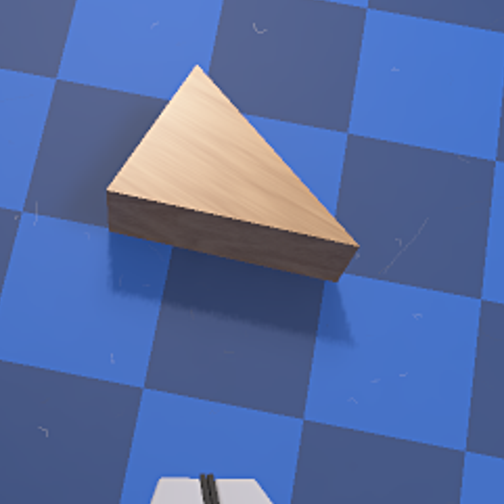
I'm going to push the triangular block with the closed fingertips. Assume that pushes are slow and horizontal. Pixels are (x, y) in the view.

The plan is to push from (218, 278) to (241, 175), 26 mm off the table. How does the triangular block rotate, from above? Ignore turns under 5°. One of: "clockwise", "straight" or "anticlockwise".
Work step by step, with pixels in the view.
In the view, it goes mostly up.
The center of mass is at (215, 187). Projected to the push's height, it's at (217, 176).
The push's line passes right of the center of mass.
Pushing up, right of the center of mass, turns it counterclockwise.
Answer: anticlockwise
